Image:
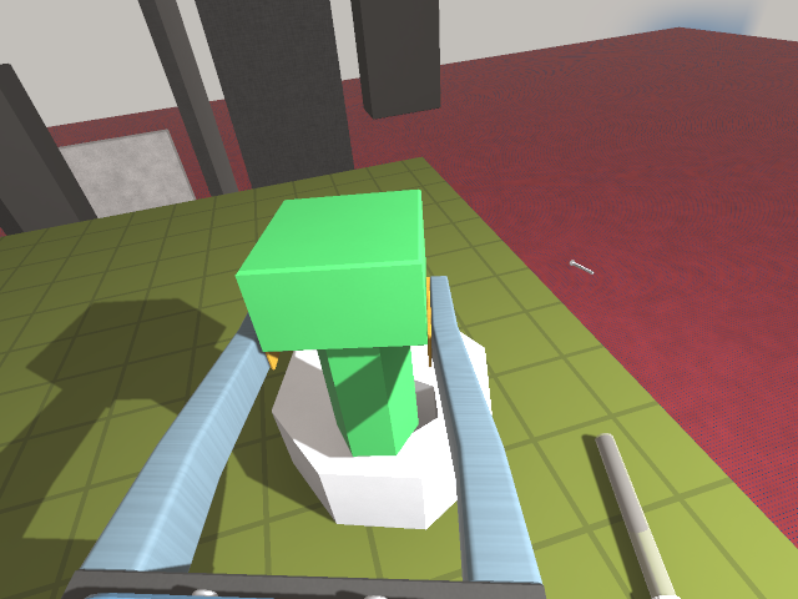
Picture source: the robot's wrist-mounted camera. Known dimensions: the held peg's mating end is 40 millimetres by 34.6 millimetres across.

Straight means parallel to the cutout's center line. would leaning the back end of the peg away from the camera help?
no
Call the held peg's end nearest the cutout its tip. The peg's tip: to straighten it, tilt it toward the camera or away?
Away, by 3°.
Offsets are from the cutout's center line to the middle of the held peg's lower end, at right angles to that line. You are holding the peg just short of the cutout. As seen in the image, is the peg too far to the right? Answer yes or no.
No
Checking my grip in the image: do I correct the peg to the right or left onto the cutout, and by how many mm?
Right, 14.7 mm
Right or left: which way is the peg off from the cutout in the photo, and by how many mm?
Left, 14.7 mm
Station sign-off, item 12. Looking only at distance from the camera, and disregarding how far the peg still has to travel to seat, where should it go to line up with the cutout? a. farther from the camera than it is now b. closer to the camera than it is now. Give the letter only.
a
